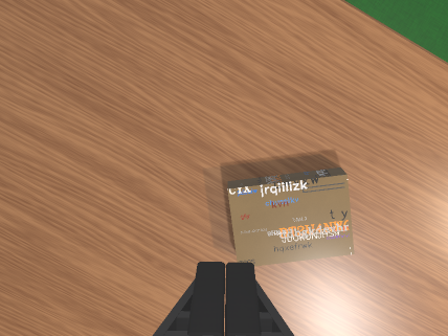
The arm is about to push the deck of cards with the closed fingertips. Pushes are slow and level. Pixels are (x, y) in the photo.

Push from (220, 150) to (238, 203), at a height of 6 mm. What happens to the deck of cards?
It slides, and turns counterclockwise by about 20° (seen from above).

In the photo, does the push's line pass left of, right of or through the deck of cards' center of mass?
Left of it

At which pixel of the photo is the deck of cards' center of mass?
(290, 217)

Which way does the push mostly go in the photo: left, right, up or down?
down
